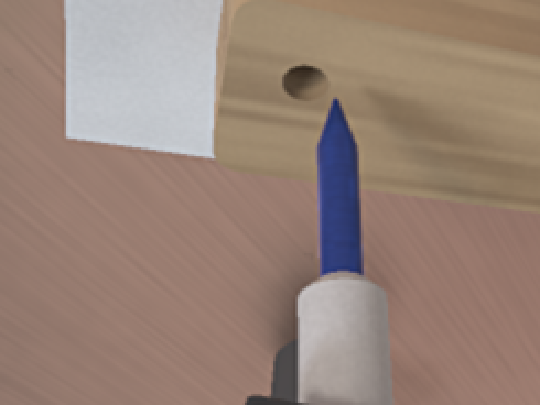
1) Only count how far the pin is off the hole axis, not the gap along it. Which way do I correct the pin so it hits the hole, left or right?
left
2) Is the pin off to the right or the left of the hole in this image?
The right
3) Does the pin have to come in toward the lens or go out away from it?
out
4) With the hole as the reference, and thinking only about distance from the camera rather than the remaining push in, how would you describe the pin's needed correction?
Further from the camera
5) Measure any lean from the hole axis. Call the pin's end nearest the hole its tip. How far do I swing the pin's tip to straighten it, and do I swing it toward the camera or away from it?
9°, away from the camera
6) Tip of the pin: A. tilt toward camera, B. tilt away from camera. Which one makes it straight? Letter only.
B
